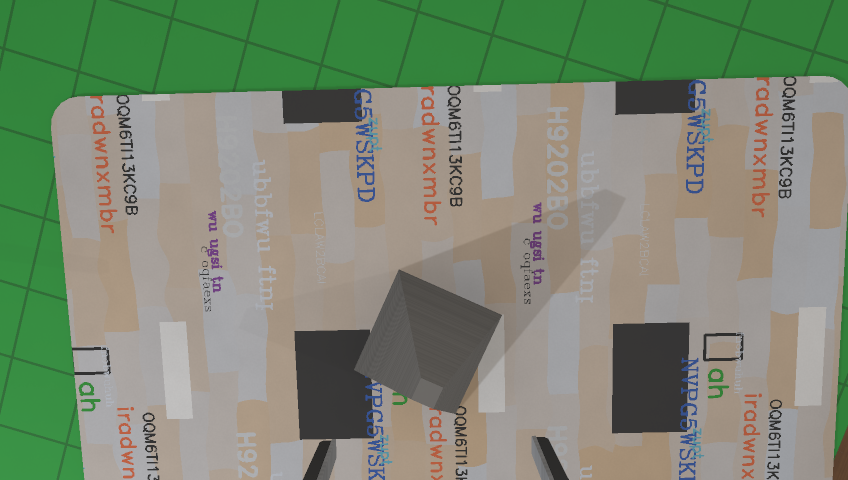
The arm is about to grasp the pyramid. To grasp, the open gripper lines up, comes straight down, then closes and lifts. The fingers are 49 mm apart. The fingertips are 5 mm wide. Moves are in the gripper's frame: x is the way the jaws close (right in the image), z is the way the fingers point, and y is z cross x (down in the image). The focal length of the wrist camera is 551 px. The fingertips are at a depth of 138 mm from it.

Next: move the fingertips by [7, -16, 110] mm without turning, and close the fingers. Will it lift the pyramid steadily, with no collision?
No

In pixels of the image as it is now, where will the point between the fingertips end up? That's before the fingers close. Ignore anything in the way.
[447, 295]

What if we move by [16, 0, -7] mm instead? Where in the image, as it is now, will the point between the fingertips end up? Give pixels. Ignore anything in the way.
[501, 460]

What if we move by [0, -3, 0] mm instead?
[433, 434]

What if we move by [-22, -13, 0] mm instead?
[346, 397]

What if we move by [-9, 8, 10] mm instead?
[402, 456]

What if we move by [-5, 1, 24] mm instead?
[415, 411]

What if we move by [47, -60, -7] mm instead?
[638, 202]
